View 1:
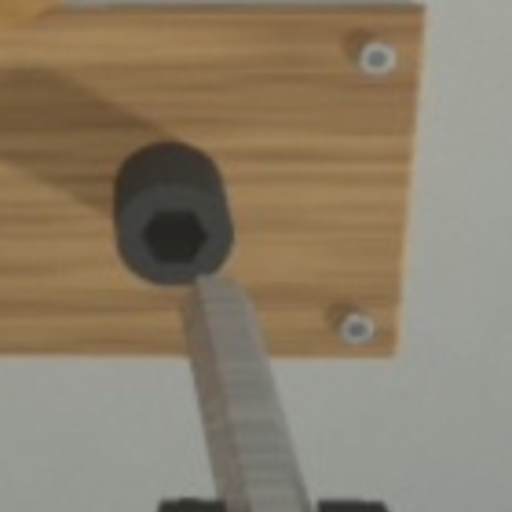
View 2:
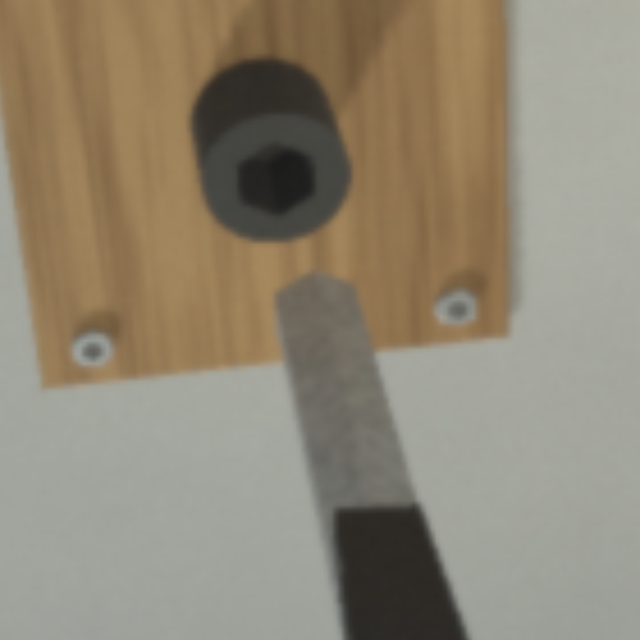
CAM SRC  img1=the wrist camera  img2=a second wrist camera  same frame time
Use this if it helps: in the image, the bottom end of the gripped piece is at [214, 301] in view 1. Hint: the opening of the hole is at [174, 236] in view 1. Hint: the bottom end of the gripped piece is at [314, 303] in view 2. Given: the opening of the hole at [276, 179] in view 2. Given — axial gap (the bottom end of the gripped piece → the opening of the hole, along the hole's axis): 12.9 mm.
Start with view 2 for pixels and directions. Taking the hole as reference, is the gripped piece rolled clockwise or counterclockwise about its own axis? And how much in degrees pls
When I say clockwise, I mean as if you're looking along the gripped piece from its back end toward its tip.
0 degrees
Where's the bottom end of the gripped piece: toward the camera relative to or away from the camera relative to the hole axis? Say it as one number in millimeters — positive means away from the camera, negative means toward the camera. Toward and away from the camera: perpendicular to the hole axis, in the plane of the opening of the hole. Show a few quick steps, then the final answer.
View 2: tip at [314, 303], hole at [276, 179]
View 1: tip at [214, 301], hole at [174, 236]
Let g be the gap along the axis, d the offset away from view 2's camera, and s the offset to the right in view 2
s ≈ 0.4 mm
In view 2 it looks 9.8 mm out along the axis: 0.56 g + 0.83 d = 9.8
In view 1 it looks 3.1 mm across the axis (right is positive): 1.0 d - 0.02 s = 3.1
Solving: g = 12.9 mm, d = 3.1 mm
Answer: 3.1
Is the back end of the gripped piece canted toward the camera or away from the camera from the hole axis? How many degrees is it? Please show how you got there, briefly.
If it were straight, the gripped piece would be seen about 39° from end-on
It's seen about 41° from end-on
Its back end leans 41 - 39 = 2° away from the camera, so its tip points toward the camera
Answer: away, 2 degrees
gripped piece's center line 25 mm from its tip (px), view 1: [261, 490]
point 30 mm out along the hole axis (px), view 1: [199, 429]
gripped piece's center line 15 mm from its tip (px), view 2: [350, 448]
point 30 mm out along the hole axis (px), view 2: [341, 429]
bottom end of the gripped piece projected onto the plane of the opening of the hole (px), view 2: [288, 207]
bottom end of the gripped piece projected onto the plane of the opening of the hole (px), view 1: [202, 229]
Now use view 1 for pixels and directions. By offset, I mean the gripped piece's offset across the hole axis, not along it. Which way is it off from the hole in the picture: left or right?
Right
